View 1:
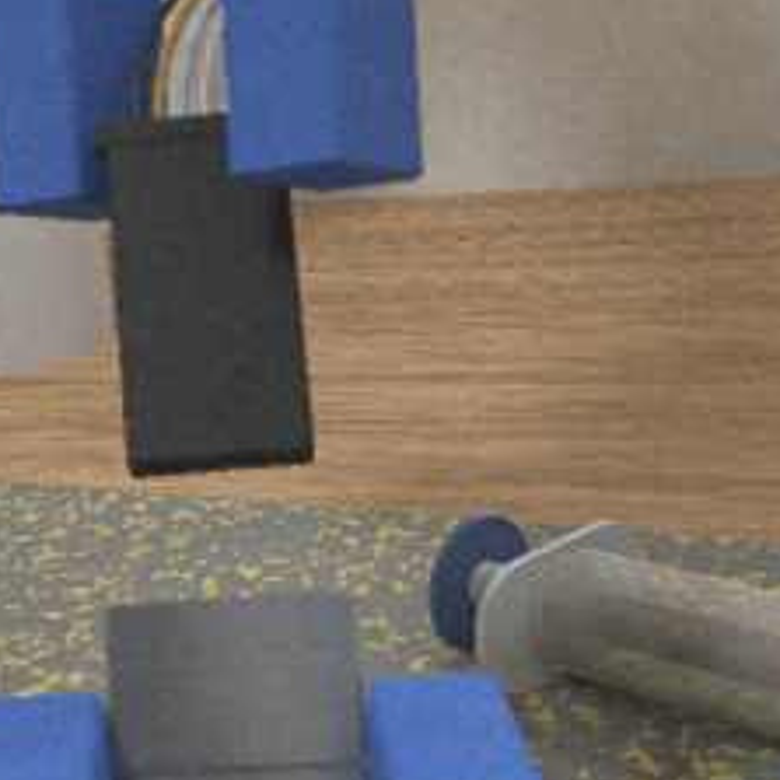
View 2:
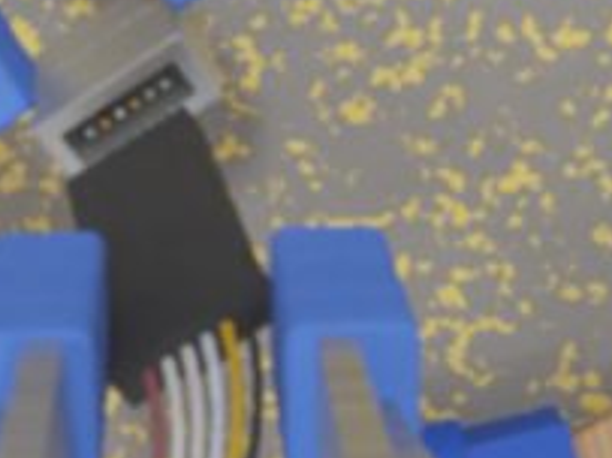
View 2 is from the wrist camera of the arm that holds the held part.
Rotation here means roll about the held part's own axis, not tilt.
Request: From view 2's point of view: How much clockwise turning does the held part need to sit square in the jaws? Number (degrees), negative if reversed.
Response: 30
